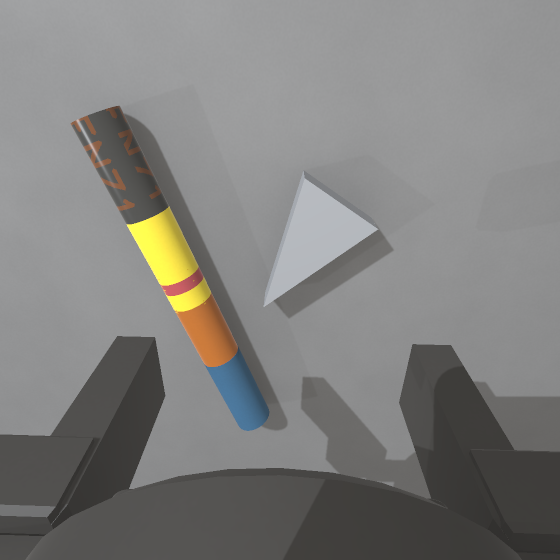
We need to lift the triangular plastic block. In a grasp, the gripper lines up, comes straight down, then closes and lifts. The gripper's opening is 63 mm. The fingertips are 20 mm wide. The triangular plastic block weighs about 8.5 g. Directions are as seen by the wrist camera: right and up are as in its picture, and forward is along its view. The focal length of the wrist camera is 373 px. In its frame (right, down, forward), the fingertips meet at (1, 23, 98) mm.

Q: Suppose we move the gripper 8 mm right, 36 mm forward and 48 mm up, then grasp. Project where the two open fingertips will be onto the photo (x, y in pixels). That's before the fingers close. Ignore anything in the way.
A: (217, 208) and (393, 212)

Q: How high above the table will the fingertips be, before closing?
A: 4 mm

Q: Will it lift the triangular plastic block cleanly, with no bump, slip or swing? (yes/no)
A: yes

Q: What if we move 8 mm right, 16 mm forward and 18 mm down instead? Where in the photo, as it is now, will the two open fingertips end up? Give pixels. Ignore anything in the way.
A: (204, 409) and (411, 415)

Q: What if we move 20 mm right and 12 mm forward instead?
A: (244, 353) and (459, 359)

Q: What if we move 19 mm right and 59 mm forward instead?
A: (252, 331) and (402, 335)

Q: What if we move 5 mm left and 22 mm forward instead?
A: (169, 347) and (366, 353)

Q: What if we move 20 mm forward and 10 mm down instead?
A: (183, 379) and (381, 385)
